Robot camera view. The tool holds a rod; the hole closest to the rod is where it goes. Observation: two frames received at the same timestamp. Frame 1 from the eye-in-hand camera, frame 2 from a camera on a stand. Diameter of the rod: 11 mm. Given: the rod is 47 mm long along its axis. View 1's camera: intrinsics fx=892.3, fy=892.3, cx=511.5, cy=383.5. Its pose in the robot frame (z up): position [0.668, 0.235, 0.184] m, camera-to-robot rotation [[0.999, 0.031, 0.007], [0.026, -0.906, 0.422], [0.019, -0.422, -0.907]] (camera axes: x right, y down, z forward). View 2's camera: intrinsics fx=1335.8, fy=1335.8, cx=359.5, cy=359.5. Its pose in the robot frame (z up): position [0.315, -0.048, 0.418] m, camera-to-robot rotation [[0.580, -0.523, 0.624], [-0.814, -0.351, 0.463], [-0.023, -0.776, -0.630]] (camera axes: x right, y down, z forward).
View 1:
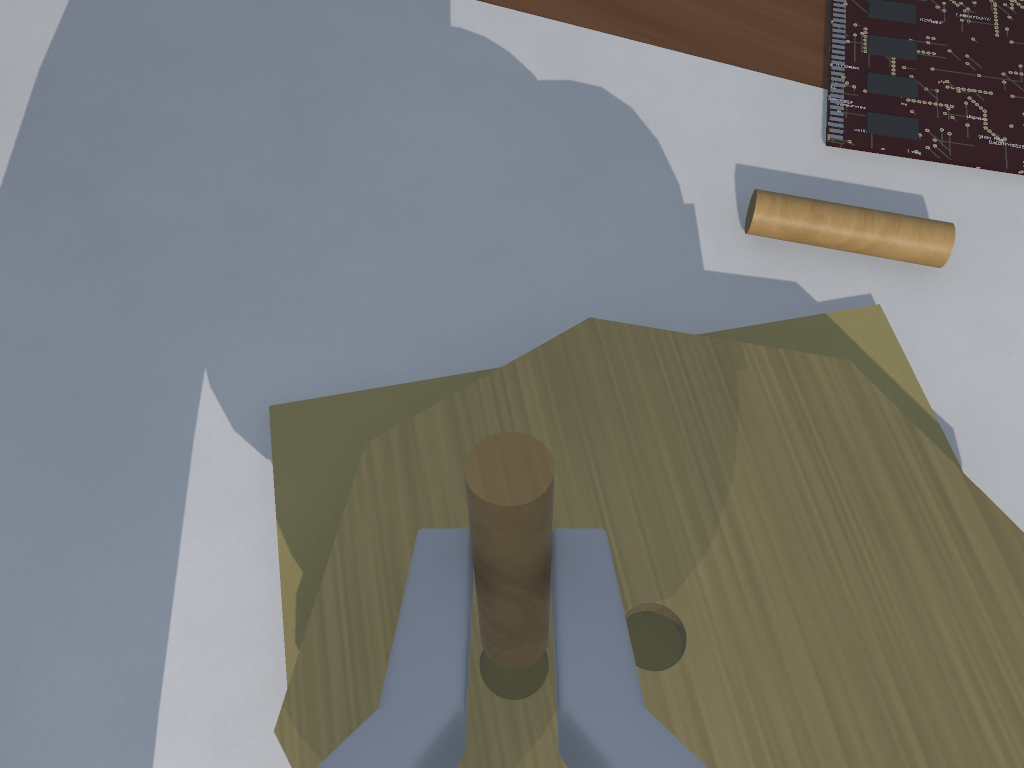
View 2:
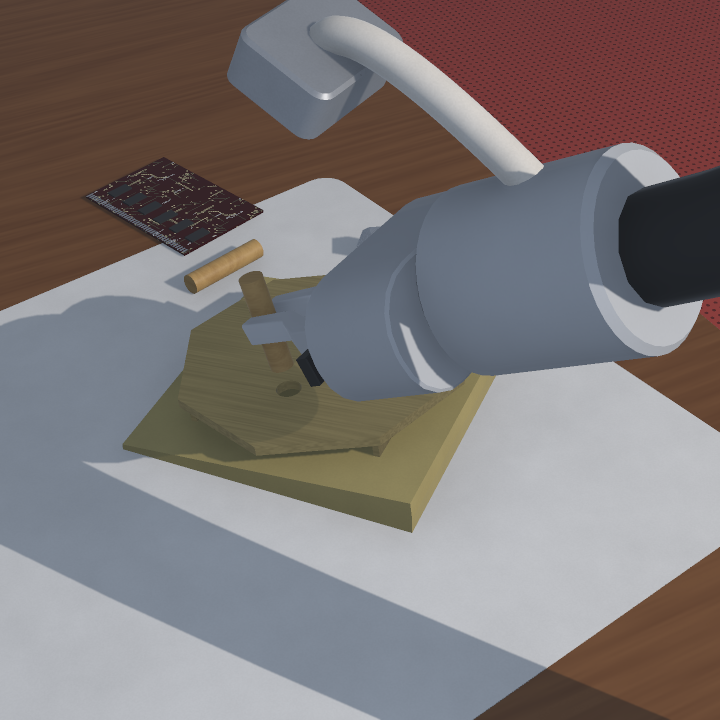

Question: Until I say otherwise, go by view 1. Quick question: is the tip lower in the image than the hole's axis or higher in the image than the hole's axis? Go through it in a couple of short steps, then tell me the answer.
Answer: Tip at [514, 636], hole at [514, 664]
Gap along the axis ≈ 12.7 mm
Pushed straight in, it lands at [514, 655]
Its miss has a component of 8.5 px up in the image
Scale that way ≈ 5.89 px/mm
Offset = 8.5 / 5.89 = 1.4 mm
Final answer: Higher

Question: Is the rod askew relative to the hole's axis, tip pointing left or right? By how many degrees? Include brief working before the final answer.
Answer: Tip at [514, 636]
30 mm back along its center line: [511, 539]
If it were straight, that would be at [515, 575]
The difference has a component of 3.6 px left
At about 7.47 px/mm, that's 3.6 / 7.47 = 0.5 mm
Its rear end leans asin(0.5 / 30) = 1° that way, so its tip points right
Final answer: 1° right

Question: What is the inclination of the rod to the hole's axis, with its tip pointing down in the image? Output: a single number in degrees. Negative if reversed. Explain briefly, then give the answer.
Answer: Tip at [514, 636]
30 mm back along its center line: [511, 539]
If it were straight, that would be at [515, 575]
The difference has a component of 37.0 px up in the image
At about 7.17 px/mm, that's 37.0 / 7.17 = 5.2 mm
Its rear end leans asin(5.2 / 30) = 10° that way, so its tip points down in the image
Final answer: +10
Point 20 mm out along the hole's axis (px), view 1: [514, 632]
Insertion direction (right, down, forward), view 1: [0.00, 0.51, 0.86]
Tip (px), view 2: [282, 365]
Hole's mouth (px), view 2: [288, 388]
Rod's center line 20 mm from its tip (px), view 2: [269, 328]
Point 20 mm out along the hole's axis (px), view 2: [282, 353]
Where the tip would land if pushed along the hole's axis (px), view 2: [286, 387]
